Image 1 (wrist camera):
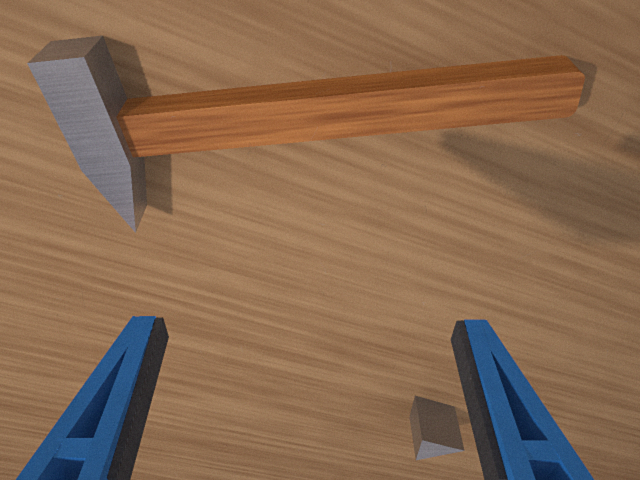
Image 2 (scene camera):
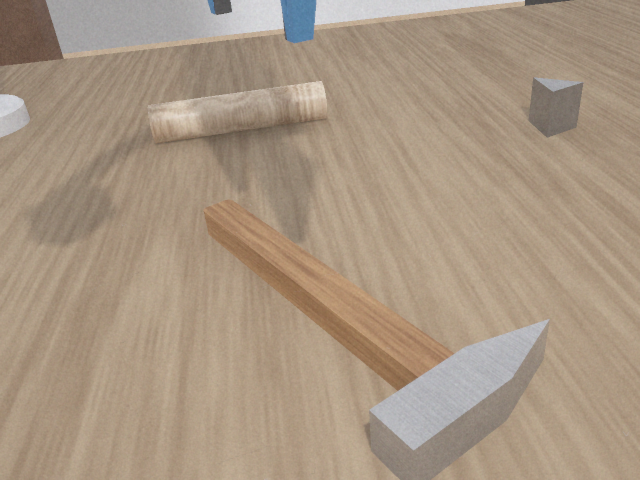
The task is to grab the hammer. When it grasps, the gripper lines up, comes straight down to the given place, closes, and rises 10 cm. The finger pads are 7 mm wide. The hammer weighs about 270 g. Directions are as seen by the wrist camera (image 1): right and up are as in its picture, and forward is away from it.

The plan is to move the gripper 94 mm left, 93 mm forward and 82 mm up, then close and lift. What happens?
It's held firmly, and lifts cleanly.

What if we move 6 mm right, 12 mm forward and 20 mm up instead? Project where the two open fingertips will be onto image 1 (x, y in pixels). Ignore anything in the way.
[205, 231] and [463, 234]

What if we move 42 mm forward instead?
[210, 301] and [415, 303]
